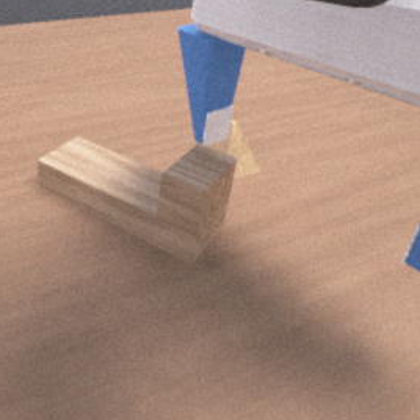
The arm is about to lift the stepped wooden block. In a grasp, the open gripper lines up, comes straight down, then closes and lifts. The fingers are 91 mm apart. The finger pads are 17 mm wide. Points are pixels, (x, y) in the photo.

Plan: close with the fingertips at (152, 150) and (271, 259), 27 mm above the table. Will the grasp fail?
No
